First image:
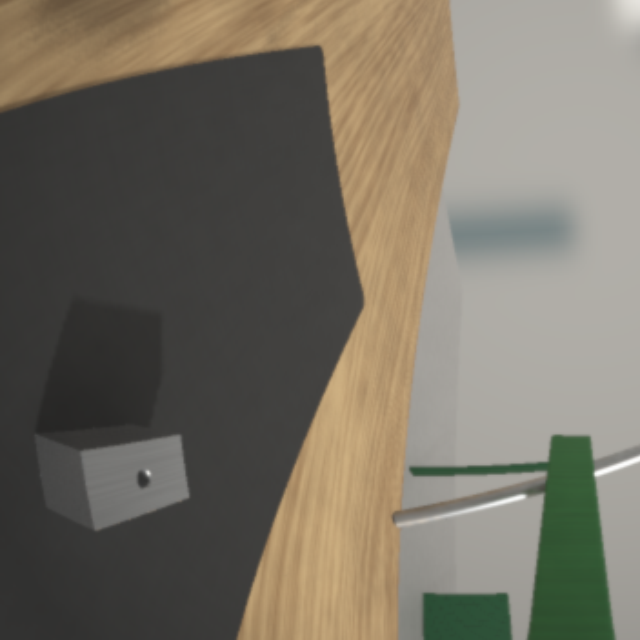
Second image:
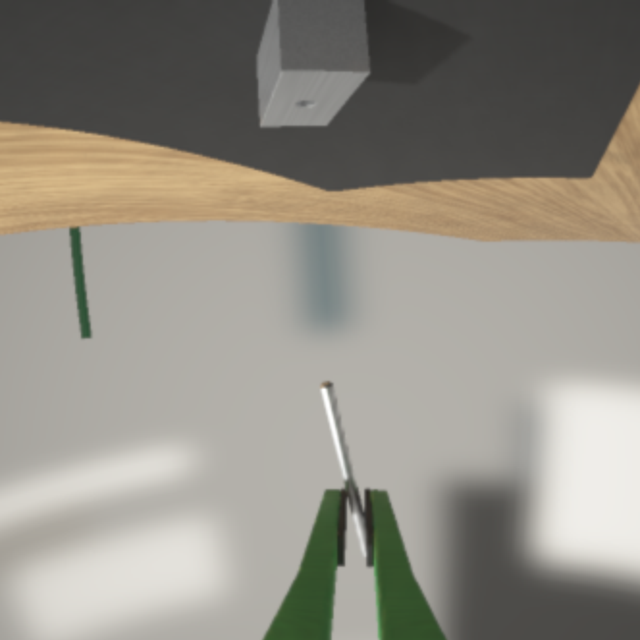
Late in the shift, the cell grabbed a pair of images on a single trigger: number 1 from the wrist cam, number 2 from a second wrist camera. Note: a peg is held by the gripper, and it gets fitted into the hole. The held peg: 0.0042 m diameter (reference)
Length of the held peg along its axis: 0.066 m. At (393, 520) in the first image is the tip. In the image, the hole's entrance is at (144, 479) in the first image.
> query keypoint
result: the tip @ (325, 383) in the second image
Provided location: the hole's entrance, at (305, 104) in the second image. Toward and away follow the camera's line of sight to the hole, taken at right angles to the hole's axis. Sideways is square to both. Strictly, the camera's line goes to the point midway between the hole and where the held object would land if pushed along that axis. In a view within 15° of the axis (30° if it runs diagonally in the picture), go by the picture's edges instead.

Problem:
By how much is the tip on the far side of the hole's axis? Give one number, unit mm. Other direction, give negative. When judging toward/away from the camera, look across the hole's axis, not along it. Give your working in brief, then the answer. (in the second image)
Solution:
The second image: tip at (325, 383), hole at (305, 104)
The first image: tip at (393, 520), hole at (144, 479)
Let g be the gap along the axis, d the offset away from the second image's camera, and s the offset to the right in the second image
s ≈ 0.0 mm
In the second image it looks 76.8 mm out along the axis: 0.94 g + 0.34 d = 76.8
In the first image it looks 0.4 mm across the axis (down is positive): -0.54 d - 0.84 s = 0.4
Solving: g = 82.0 mm, d = -0.7 mm
Answer: -0.7

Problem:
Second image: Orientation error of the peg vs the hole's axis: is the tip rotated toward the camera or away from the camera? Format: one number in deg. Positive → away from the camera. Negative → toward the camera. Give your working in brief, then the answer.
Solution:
If it were straight, the peg would be seen about 101° from end-on
It's seen about 111° from end-on
Its tail end leans 111 - 101 = 10° away from the camera, so its tip points toward the camera
Answer: -10

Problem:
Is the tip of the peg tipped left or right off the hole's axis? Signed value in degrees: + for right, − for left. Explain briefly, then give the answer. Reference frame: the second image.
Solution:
Tip at (325, 383)
50 mm back along its center line: (359, 520)
If it were straight, that would be at (338, 537)
The difference has a component of 22.8 px right
At about 3.05 px/mm, that's 22.8 / 3.05 = 7.5 mm
Its tail end leans asin(7.5 / 50) = 9° that way, so its tip points left
Answer: -9
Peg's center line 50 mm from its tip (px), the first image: (595, 468)
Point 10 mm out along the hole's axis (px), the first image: (166, 485)
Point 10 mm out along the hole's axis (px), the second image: (307, 135)
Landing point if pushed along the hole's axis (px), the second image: (305, 103)
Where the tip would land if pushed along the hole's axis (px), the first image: (142, 480)
